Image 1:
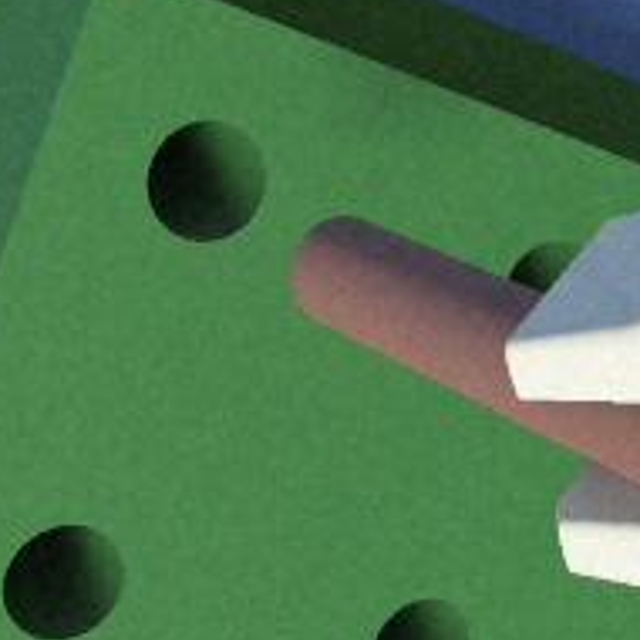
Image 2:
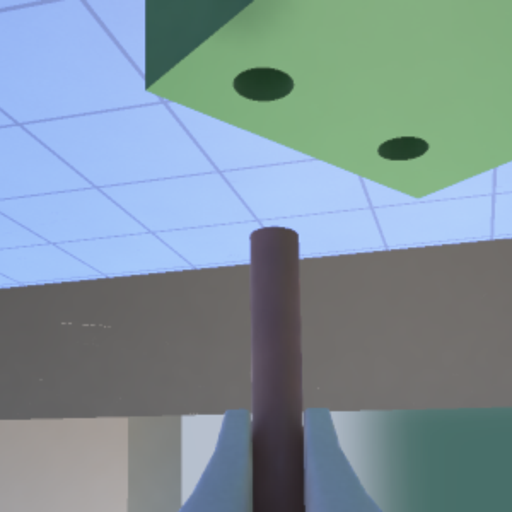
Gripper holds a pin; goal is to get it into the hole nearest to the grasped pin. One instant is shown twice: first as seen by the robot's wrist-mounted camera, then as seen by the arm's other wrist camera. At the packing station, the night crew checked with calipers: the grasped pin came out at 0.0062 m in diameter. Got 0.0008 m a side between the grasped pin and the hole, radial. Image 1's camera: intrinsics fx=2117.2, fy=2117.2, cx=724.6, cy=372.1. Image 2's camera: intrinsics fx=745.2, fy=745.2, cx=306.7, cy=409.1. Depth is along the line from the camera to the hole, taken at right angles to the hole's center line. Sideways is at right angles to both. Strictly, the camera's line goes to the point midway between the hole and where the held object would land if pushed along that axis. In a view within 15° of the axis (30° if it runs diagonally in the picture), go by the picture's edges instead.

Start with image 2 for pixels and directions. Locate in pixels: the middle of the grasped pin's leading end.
x=274, y=236
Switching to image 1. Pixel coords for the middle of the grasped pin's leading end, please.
x=341, y=269
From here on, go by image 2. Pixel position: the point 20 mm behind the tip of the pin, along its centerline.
x=277, y=392
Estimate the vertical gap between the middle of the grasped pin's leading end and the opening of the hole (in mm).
20
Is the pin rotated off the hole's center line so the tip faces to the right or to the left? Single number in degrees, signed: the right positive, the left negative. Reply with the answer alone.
0
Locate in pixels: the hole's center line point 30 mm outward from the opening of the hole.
x=267, y=312
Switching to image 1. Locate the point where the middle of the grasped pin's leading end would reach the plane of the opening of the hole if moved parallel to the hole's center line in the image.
x=206, y=198
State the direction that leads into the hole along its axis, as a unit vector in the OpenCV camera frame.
[-0.57, -0.26, 0.78]
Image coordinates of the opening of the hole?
x=207, y=181
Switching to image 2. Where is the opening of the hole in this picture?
x=263, y=85
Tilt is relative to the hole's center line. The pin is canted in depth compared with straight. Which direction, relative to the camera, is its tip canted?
Away from the camera
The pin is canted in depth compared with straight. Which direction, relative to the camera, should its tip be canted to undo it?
Toward the camera
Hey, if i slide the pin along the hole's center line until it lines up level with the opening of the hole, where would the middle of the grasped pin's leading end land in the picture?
x=271, y=86
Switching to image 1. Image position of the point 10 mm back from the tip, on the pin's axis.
x=428, y=309
